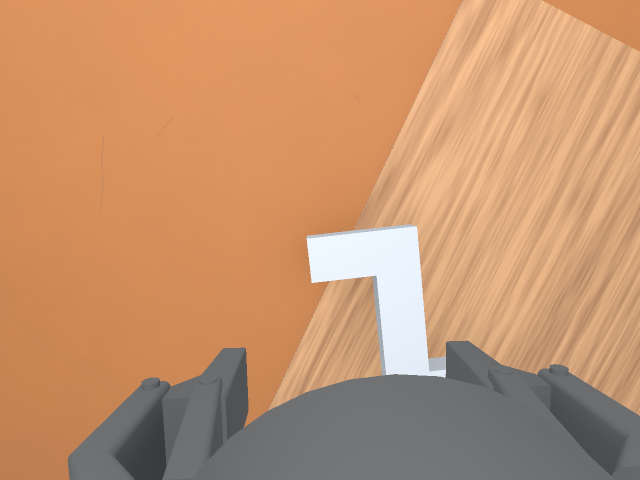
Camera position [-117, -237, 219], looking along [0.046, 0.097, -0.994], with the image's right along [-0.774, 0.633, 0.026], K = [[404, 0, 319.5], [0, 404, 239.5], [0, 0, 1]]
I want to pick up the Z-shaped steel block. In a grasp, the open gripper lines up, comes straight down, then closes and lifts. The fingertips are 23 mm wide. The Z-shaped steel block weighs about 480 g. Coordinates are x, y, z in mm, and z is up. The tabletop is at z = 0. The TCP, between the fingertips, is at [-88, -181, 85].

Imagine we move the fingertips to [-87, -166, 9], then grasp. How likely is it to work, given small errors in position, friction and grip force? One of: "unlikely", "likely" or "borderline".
unlikely

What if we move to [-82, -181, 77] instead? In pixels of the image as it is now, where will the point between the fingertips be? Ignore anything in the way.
[332, 376]

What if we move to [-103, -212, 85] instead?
[323, 284]

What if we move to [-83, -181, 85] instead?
[335, 386]

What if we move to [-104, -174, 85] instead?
[394, 365]
